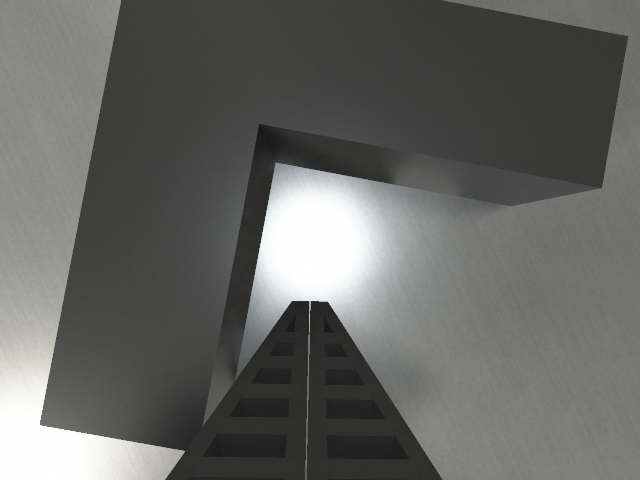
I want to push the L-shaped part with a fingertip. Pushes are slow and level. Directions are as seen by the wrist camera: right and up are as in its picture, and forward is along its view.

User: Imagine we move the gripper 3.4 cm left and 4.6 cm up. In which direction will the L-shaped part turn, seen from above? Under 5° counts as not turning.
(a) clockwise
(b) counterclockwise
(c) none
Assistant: a
